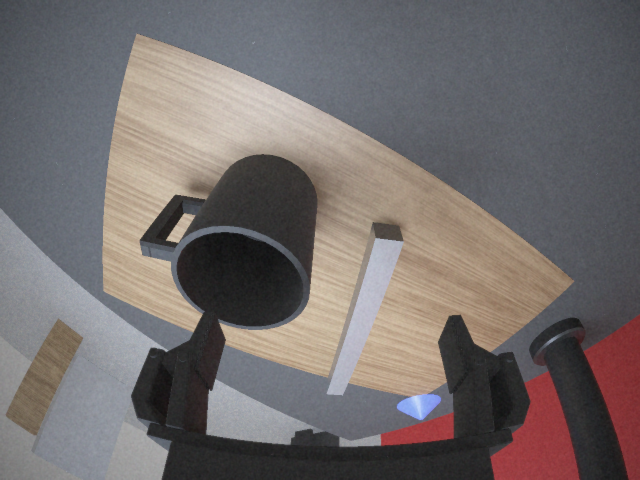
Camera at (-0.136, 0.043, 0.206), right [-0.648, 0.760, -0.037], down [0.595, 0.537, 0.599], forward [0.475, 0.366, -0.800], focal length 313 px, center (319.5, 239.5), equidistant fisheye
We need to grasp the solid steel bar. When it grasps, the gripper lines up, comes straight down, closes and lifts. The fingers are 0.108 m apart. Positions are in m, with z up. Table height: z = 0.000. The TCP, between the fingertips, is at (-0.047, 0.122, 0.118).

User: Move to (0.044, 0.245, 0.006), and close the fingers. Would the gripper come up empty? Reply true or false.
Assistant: false

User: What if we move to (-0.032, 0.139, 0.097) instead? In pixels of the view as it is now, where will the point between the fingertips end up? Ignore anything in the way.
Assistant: (336, 324)

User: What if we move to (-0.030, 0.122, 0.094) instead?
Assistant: (312, 310)

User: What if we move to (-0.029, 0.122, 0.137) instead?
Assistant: (305, 379)

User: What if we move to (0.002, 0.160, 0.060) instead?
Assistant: (327, 318)

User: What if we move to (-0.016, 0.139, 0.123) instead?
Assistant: (316, 374)

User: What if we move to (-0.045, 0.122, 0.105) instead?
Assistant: (329, 312)

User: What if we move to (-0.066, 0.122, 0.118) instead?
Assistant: (361, 312)

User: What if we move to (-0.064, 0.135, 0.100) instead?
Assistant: (375, 298)
